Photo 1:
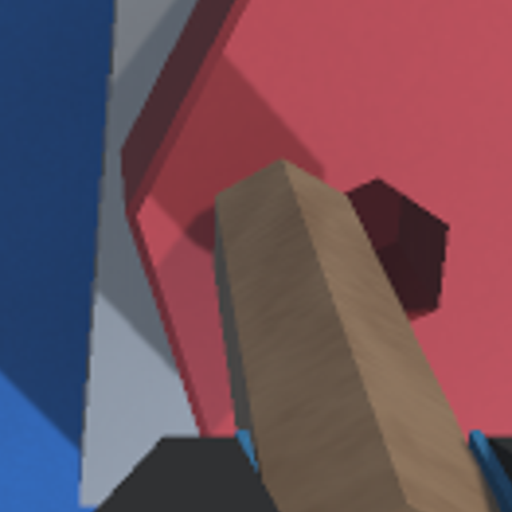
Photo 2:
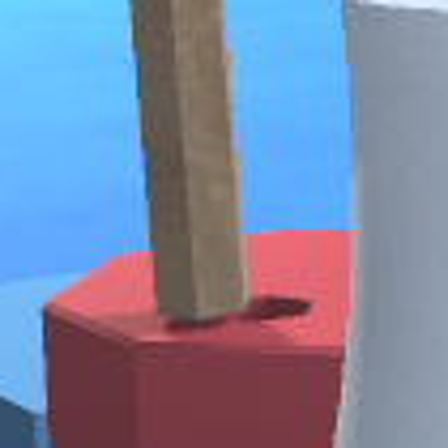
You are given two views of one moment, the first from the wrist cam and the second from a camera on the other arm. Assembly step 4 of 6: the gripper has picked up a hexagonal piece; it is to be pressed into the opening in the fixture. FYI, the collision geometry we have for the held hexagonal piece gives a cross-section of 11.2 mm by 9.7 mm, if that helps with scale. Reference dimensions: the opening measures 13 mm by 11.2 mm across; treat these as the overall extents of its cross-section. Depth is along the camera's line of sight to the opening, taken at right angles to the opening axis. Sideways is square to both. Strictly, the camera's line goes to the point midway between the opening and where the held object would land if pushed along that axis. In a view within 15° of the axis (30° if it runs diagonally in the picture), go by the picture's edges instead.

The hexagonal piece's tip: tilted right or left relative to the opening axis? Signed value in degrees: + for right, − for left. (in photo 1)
1
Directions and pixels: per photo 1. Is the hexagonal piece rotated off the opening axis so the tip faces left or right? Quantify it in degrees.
1 degree right
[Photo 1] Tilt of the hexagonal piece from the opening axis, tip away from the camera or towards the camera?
Away
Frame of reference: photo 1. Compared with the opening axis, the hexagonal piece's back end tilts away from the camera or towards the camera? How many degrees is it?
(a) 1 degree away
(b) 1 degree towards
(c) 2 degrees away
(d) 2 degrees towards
d
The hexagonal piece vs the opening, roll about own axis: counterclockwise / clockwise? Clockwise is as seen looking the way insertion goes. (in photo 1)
Counterclockwise
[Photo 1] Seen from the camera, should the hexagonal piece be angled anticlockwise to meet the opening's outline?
No
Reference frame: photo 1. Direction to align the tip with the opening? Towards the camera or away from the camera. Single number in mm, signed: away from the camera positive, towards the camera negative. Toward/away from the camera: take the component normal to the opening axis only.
5.3
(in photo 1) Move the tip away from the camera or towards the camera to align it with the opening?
Away
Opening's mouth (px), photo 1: (368, 262)
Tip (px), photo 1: (280, 232)
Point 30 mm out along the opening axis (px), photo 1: (434, 384)
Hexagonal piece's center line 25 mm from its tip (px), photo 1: (305, 318)
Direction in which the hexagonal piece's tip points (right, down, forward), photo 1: [0.03, -0.24, 0.97]
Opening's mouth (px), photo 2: (259, 308)
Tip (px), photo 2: (203, 306)
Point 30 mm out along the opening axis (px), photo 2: (246, 39)
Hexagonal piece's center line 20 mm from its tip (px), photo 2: (188, 126)
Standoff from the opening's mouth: 1.4 mm
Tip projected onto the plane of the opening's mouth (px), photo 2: (203, 319)
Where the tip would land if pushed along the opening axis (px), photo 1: (278, 228)
